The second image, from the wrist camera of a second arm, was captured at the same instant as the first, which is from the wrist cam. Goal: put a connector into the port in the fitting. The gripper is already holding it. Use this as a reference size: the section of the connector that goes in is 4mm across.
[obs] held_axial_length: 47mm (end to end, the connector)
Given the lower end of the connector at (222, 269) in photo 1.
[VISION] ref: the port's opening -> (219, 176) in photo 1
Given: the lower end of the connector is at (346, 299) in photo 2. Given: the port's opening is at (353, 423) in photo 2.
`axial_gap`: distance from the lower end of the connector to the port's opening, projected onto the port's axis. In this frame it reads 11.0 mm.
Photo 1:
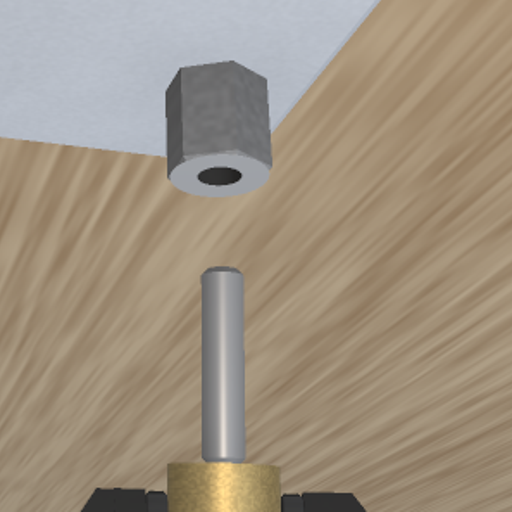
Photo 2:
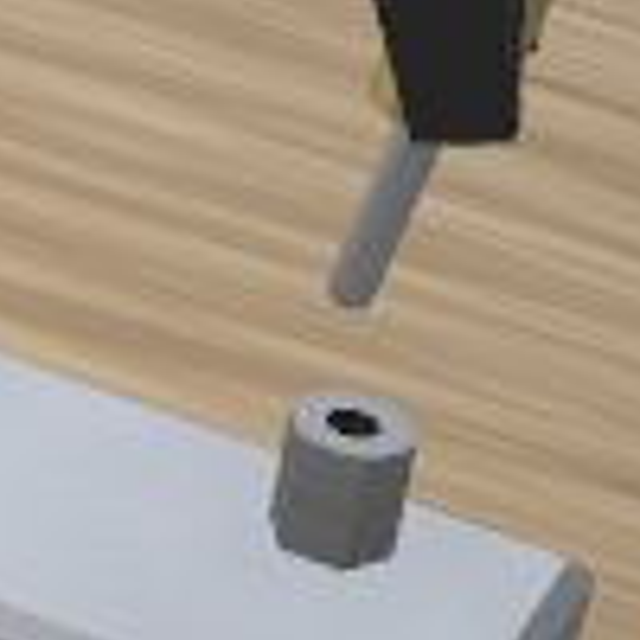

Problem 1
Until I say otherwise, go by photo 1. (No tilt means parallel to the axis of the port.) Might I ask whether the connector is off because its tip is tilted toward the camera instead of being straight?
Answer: Yes

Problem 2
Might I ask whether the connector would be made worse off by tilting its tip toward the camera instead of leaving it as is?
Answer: Yes

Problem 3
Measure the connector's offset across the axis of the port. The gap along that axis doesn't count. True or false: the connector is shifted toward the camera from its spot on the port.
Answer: True

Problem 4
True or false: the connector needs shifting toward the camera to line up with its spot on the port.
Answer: False

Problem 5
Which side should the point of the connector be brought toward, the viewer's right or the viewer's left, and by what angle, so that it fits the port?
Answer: The viewer's left, 2°
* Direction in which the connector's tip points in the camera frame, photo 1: [0.03, -0.95, 0.30]
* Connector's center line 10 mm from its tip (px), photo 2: (392, 195)
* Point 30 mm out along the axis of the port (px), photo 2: (422, 88)
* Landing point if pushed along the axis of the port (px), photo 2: (321, 419)
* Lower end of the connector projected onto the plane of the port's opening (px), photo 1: (217, 165)
